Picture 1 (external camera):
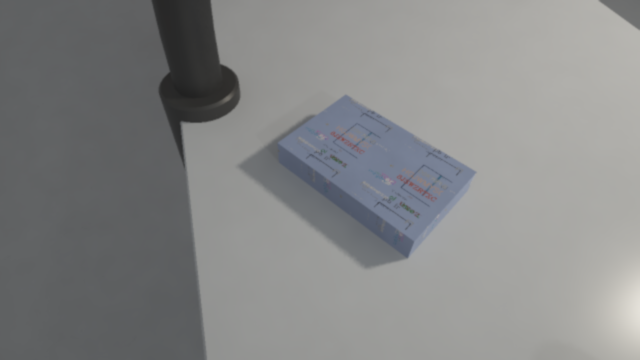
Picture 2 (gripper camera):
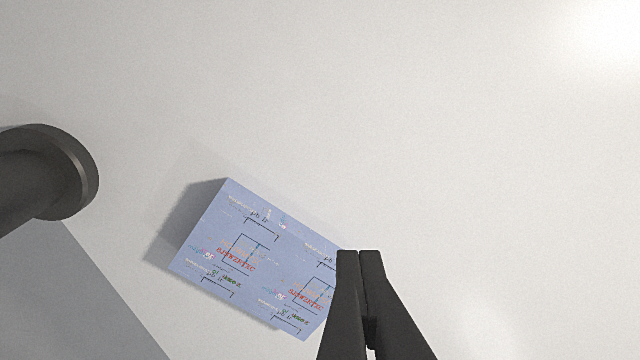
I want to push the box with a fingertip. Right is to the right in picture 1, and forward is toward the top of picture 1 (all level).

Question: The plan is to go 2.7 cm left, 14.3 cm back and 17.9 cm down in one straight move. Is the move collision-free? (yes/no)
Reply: no
